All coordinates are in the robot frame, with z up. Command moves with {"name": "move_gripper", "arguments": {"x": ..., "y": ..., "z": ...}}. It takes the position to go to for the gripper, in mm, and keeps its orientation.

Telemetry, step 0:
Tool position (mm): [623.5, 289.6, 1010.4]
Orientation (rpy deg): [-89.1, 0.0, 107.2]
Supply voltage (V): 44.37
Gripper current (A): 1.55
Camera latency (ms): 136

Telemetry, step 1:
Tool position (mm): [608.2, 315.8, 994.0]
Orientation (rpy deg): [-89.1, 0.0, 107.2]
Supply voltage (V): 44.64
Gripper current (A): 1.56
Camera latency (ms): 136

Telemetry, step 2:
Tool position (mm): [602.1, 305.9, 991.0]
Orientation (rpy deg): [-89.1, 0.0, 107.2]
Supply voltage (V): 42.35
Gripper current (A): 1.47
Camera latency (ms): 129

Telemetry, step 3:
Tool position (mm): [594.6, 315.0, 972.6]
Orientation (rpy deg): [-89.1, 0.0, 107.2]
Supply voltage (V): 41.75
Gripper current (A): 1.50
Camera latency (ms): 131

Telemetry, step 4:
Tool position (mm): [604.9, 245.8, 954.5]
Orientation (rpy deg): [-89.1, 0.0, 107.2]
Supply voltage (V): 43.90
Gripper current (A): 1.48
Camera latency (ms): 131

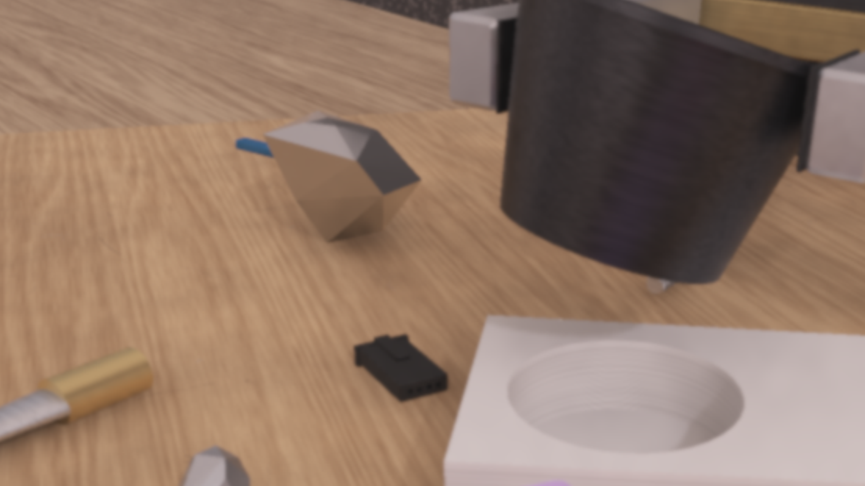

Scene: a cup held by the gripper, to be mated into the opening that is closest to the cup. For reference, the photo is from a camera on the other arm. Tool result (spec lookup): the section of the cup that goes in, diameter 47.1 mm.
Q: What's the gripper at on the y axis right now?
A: 245.8 mm
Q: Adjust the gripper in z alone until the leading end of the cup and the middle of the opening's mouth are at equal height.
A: {"name": "move_gripper", "arguments": {"x": 604.9, "y": 245.8, "z": 924.0}}
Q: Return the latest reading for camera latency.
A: 131 ms
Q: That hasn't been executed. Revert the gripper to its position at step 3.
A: {"name": "move_gripper", "arguments": {"x": 594.6, "y": 315.0, "z": 972.6}}
